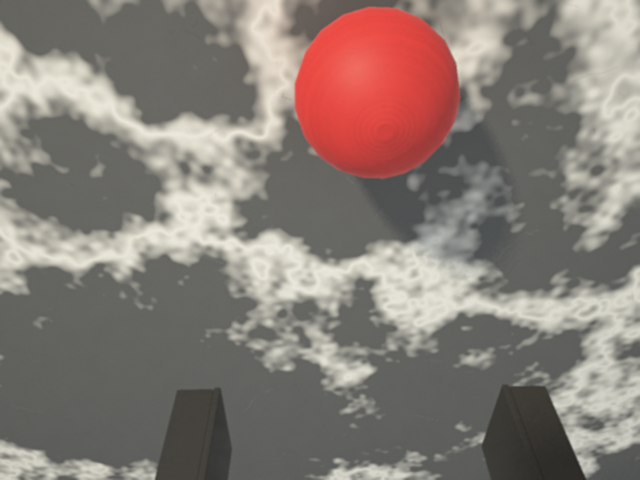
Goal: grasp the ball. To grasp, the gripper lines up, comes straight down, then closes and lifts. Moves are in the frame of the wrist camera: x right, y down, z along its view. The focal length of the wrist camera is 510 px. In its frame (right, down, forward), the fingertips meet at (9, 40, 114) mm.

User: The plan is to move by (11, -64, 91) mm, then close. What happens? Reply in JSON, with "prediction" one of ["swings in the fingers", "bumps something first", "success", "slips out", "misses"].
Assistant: {"prediction": "slips out"}

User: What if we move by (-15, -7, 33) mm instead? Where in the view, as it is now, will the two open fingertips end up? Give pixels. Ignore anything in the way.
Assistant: (196, 354) and (400, 352)

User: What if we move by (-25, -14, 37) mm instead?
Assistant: (166, 326) and (365, 324)
